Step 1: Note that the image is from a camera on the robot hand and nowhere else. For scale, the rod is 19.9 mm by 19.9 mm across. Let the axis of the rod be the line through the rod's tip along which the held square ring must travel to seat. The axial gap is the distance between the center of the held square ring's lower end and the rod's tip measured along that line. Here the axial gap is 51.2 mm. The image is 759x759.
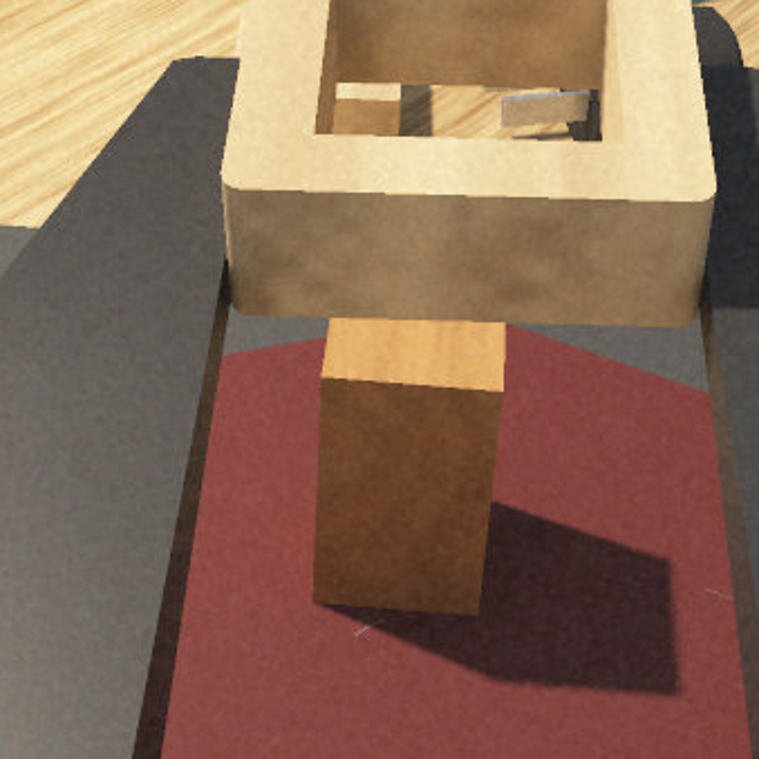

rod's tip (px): [417, 325]
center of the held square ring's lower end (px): [466, 171]
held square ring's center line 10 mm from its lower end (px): [470, 70]
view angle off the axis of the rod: 50°
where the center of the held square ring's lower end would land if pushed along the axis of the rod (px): [426, 615]

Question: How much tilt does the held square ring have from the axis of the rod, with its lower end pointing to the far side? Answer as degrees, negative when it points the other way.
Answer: 6

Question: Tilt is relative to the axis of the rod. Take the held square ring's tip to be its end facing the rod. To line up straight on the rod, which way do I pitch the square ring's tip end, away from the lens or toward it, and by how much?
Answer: Toward the lens, 6°

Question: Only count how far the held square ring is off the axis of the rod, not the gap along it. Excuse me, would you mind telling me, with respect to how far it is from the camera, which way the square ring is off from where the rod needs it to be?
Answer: Too near the camera

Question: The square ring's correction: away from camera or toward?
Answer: Away from the camera.

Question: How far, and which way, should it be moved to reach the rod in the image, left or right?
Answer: 3 mm left

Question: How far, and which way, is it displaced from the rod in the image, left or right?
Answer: 3 mm right

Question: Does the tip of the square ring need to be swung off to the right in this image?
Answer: No.

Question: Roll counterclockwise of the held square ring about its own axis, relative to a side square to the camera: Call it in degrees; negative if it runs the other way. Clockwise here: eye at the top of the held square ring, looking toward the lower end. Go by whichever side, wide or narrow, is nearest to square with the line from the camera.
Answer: 1
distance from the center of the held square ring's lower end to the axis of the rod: 43 mm
